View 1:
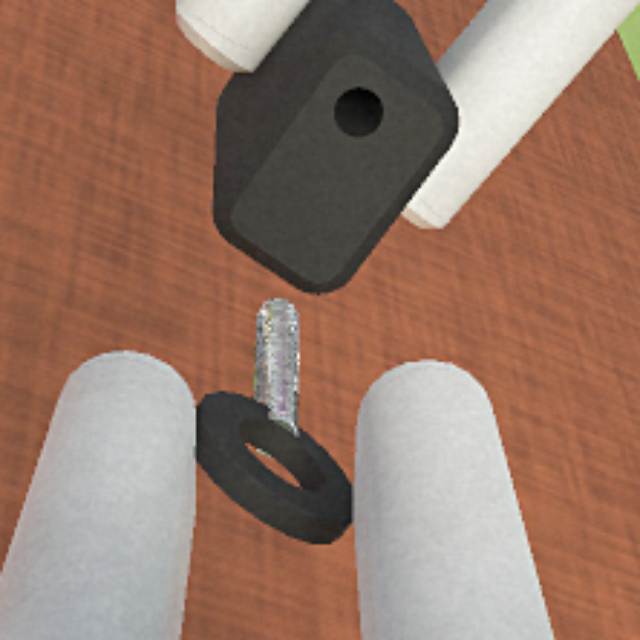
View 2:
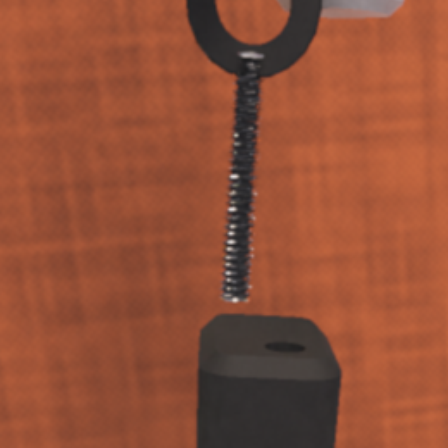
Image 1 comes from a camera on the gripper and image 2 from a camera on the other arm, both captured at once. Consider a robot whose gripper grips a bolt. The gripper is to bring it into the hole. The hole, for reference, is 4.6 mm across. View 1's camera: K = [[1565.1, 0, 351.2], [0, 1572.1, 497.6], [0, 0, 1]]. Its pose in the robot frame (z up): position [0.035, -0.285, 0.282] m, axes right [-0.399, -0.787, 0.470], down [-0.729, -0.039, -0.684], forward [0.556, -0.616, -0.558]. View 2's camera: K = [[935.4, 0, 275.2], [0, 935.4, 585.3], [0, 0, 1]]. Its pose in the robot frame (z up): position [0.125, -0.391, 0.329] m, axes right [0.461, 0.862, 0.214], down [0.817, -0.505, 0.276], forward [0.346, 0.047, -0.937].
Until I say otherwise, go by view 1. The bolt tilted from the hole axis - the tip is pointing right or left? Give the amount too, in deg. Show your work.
Tip at (277, 316)
30 mm back along its center line: (274, 452)
If it were straight, that would be at (287, 452)
The difference has a component of 12.8 px left
At about 12.57 px/mm, that's 12.8 / 12.57 = 1.0 mm
Its back end leans asin(1.0 / 30) = 2° that way, so its tip points right
Answer: 2° right
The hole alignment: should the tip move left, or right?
right
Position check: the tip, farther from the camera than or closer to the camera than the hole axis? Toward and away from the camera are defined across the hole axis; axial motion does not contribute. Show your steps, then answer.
View 1: tip at (277, 316), hole at (358, 112)
View 2: tip at (234, 300), hole at (285, 347)
Let g be the gap along the axis, d the offset away from view 1's camera, and s the offset to the right in view 1
s ≈ -10.4 mm
In view 1 it looks 16.0 mm out along the axis: 0.25 g + 0.96 d + 0.14 s = 16.0
In view 2 it looks 5.4 mm out along the axis: 0.97 g + 0.16 d - 0.18 s = 5.4
Solving: g = 0.7 mm, d = 18.0 mm
Answer: farther
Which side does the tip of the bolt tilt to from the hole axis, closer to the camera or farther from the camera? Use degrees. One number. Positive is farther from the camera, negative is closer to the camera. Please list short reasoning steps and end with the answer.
Tip at (277, 316)
30 mm back along its center line: (274, 452)
If it were straight, that would be at (287, 452)
The difference has a component of 1.7 px closer to the camera
At about 11.39 px/mm, that's 1.7 / 11.39 = 0.1 mm
Its back end leans asin(0.1 / 30) = 0° that way
Answer: 0
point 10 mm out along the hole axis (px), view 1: (366, 141)
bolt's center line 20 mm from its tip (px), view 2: (245, 124)
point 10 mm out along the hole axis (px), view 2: (291, 250)
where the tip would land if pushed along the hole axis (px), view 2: (234, 306)
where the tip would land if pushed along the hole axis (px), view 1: (277, 313)
